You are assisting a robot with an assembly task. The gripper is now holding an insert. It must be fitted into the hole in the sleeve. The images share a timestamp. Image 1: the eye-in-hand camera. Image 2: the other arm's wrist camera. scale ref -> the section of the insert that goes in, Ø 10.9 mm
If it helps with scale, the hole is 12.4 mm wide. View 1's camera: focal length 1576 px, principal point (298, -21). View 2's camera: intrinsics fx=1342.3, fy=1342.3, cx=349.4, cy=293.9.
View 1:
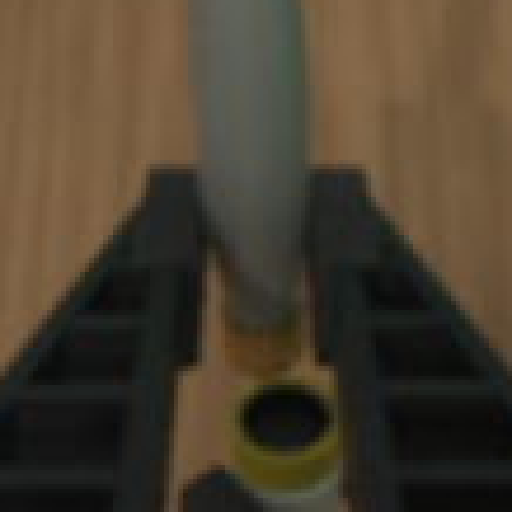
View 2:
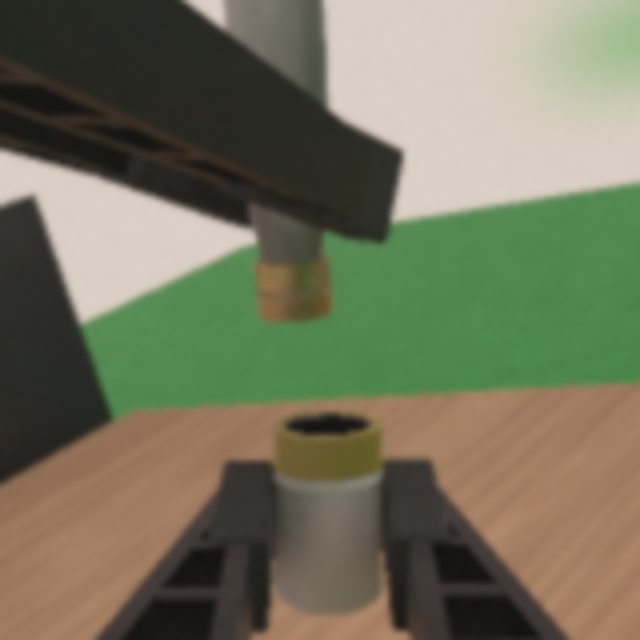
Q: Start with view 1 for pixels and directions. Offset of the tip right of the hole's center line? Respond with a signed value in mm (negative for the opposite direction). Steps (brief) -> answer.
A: Tip at (264, 349), hole at (285, 417)
Gap along the axis ≈ 16.9 mm
Pushed straight in, it lands at (266, 437)
Its miss has a component of 19.7 px left
Scale that way ≈ 7.11 px/mm
Offset = 19.7 / 7.11 = 2.8 mm
Final answer: -2.8

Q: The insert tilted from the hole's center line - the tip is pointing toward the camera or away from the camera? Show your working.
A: If it were straight, the insert would be seen about 45° from end-on
It's seen about 42° from end-on
Its tail end leans 45 - 42 = 3° toward the camera, so its tip points away from the camera
Final answer: away

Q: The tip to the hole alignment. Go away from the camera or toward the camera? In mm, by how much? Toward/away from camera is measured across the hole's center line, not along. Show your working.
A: View 1: tip at (264, 349), hole at (285, 417)
View 2: tip at (295, 314), hole at (327, 424)
Let g be the gap along the axis, d the offset away from view 1's camera, and s the offset to the right in view 1
s ≈ -2.8 mm
In view 1 it looks 8.7 mm out along the axis: 0.68 g + 0.74 d + 0.01 s = 8.7
In view 2 it looks 16.0 mm out along the axis: 0.96 g + 0.21 d - 0.16 s = 16.0
Solving: g = 17.0 mm, d = -3.9 mm
Final answer: away, 3.9 mm
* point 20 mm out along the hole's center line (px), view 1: (284, 313)
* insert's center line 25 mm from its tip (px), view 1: (256, 212)
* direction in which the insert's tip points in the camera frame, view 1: [0.03, 0.82, 0.57]
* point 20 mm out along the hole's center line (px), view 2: (325, 292)
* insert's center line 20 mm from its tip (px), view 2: (286, 178)
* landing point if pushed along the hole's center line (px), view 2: (297, 426)
